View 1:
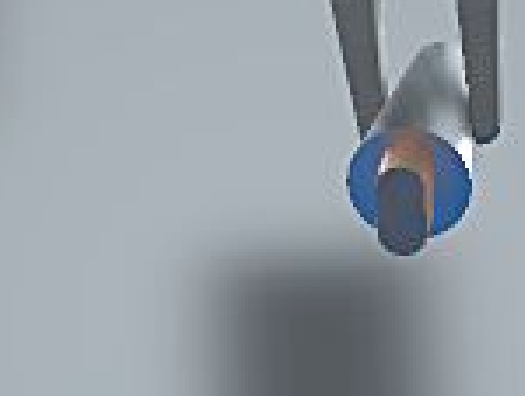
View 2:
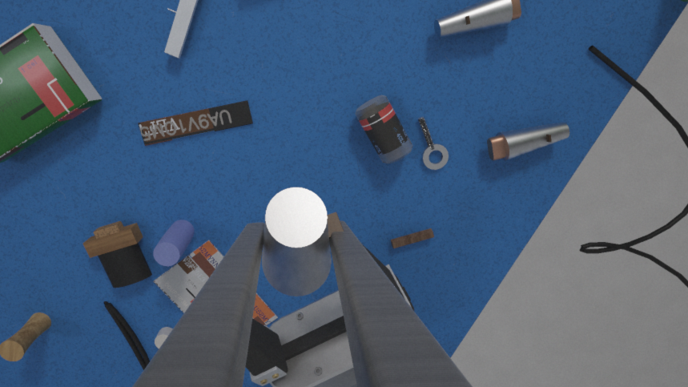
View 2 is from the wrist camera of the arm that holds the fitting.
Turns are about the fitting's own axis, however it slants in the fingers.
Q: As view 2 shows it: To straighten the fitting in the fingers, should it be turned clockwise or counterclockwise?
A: clockwise
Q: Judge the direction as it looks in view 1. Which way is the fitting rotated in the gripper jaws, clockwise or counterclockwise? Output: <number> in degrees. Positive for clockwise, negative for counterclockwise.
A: 17.3
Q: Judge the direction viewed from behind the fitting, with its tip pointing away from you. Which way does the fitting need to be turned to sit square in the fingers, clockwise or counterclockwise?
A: clockwise
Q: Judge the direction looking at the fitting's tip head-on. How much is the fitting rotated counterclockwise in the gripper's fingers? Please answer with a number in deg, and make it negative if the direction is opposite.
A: -17.3
